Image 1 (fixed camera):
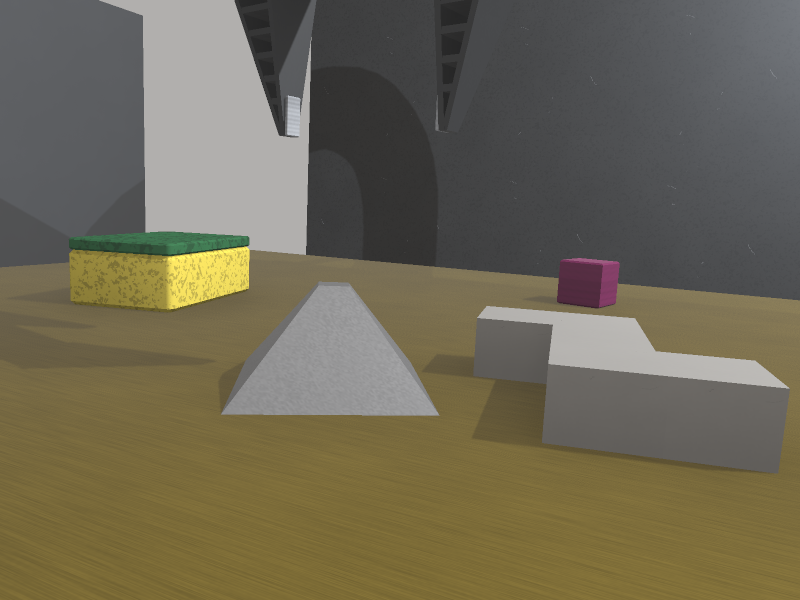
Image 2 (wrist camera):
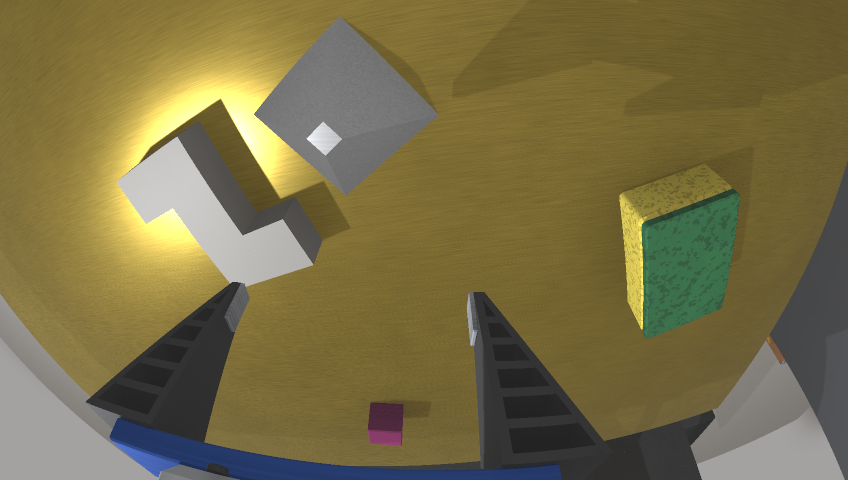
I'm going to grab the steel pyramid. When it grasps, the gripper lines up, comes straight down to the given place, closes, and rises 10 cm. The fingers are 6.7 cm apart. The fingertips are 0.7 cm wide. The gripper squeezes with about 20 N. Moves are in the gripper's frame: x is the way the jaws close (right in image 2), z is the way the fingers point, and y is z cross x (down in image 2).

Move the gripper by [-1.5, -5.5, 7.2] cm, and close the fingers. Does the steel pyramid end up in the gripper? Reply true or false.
false

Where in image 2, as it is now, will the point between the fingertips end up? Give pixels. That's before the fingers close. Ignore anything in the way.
[335, 56]

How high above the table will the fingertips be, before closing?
0.9 cm
